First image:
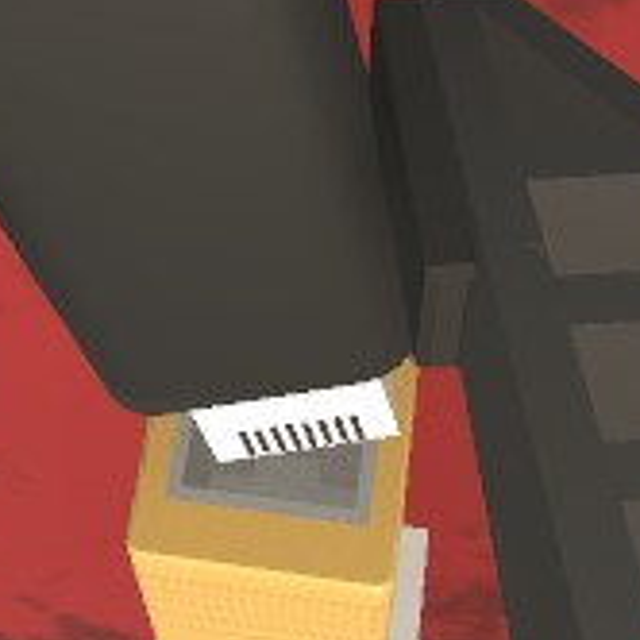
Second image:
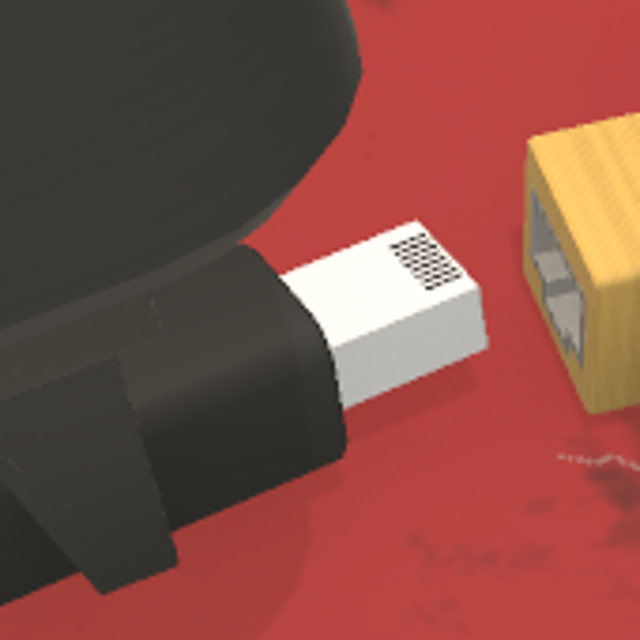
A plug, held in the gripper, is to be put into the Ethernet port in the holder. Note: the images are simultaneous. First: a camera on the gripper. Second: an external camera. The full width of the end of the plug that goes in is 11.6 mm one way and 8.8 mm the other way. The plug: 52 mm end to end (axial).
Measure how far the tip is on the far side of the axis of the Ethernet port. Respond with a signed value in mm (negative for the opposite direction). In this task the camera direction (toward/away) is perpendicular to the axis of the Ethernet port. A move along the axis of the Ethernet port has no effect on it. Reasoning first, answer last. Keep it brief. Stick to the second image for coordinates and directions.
The second image: tip at (453, 282), Ethernet port at (557, 277)
The first image: tip at (303, 403), Ethernet port at (274, 450)
Let g be the gap along the axis, d the offset away from the second image's camera, and s the offset downward in the second image
s ≈ -1.6 mm
In the second image it looks 8.8 mm out along the axis: 0.97 g + 0.24 d = 8.8
In the first image it looks 2.1 mm across the axis (right is positive): 0.78 d - 0.62 s = 2.1
Solving: g = 8.7 mm, d = 1.4 mm
Answer: 1.4
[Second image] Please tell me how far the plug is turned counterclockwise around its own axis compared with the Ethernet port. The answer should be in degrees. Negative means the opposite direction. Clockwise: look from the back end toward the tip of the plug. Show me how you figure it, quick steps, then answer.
Across its tip, its midline runs from (447, 241) to (459, 323)
Matched to the Ethernet port, that would run from (452, 248) to (453, 316)
So it's rolled about 13° counterclockwise
Answer: 13
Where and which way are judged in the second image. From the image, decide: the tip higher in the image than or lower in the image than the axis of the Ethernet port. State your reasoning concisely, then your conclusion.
Tip at (453, 282), Ethernet port at (557, 277)
Gap along the axis ≈ 8.8 mm
Pushed straight in, it lands at (549, 259)
Its miss has a component of 18.6 px up in the image
Scale that way ≈ 11.63 px/mm
Offset = 18.6 / 11.63 = 1.6 mm
Answer: Higher
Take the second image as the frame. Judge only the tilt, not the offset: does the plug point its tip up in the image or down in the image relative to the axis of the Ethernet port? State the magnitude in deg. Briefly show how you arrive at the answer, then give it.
Tip at (453, 282)
20 mm back along its center line: (244, 370)
If it were straight, that would be at (228, 336)
The difference has a component of 36.4 px down in the image
At about 11.92 px/mm, that's 36.4 / 11.92 = 3.1 mm
Its back end leans asin(3.1 / 20) = 9° that way, so its tip points up in the image
Answer: Up, 9 degrees
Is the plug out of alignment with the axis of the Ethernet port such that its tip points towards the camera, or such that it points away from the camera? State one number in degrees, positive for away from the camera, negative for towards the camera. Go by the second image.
6
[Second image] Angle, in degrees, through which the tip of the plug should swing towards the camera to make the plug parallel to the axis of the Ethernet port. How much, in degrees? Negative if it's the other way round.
6
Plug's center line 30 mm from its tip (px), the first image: (189, 141)
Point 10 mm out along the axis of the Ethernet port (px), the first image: (270, 392)
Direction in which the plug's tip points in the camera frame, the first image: [0.28, 0.53, 0.80]
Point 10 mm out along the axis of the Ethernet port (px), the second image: (447, 303)
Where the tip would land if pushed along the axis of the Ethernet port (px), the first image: (305, 454)
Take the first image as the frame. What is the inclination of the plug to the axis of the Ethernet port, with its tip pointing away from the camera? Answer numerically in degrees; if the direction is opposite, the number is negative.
-3
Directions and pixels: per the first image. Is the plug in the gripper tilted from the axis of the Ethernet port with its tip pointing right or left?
Right
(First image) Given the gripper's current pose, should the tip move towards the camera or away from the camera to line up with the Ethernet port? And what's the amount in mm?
Away, 0.3 mm
